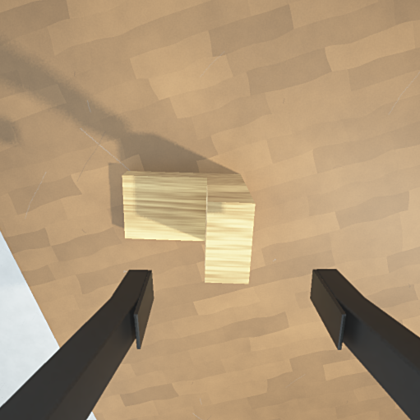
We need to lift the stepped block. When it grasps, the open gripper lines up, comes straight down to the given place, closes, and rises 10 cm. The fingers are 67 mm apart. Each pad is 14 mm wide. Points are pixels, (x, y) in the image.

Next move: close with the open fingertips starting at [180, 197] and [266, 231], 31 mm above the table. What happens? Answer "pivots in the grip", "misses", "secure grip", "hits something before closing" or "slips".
secure grip
